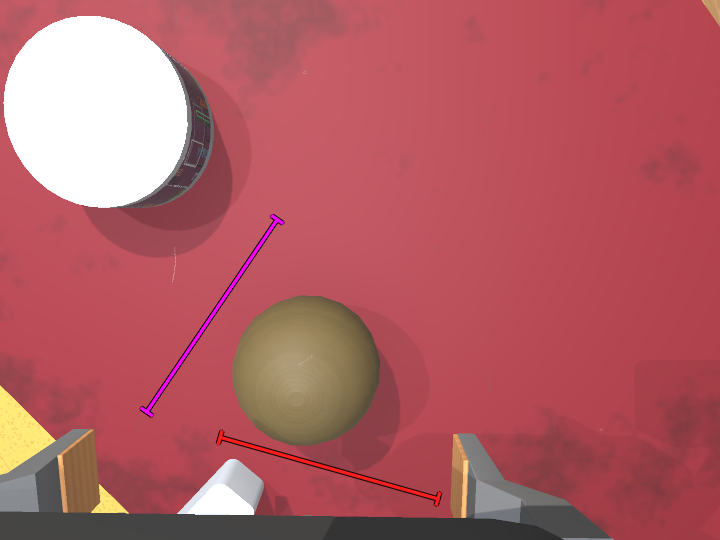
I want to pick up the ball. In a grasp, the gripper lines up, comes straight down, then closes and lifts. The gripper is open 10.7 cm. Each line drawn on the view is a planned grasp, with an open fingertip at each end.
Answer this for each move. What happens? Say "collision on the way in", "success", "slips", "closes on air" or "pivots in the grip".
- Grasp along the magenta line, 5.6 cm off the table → closes on air
